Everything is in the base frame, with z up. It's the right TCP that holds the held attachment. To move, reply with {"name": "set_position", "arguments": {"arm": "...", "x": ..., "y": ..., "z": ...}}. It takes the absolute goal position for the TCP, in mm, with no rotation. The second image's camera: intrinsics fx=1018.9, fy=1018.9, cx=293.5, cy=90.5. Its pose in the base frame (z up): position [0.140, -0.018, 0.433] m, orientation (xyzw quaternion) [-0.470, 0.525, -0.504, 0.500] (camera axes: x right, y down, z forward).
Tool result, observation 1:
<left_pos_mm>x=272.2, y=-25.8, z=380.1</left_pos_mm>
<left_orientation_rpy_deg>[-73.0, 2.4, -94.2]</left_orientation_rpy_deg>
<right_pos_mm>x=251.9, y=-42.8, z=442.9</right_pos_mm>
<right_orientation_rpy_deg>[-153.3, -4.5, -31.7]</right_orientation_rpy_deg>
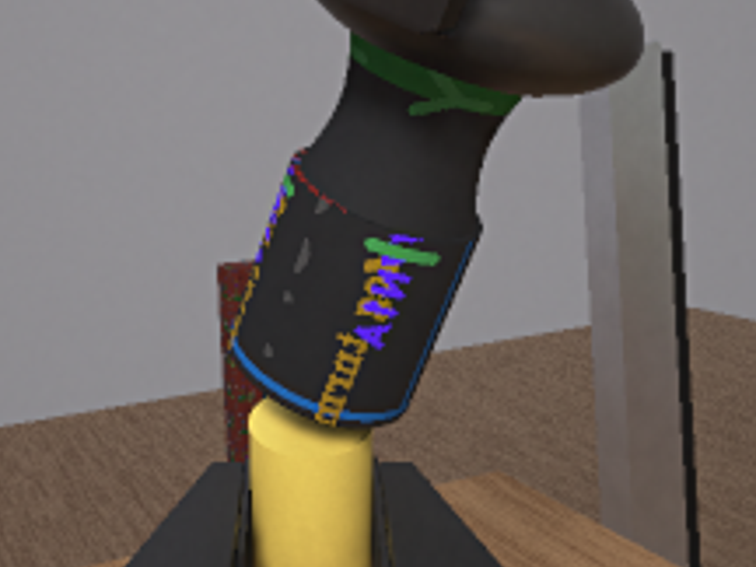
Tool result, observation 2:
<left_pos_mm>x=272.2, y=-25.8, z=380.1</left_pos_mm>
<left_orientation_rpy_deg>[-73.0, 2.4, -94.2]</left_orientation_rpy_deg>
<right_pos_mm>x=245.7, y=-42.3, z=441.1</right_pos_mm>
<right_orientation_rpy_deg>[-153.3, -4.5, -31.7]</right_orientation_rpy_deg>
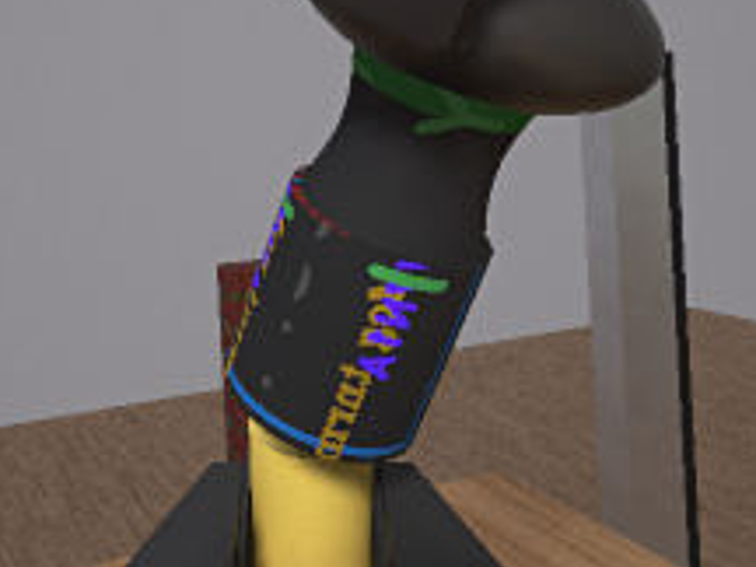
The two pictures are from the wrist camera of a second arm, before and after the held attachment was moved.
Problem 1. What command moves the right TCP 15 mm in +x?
{"name": "set_position", "arguments": {"arm": "right", "x": 260.7, "y": -42.3, "z": 441.1}}

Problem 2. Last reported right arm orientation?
[-153.3, -4.5, -31.7]
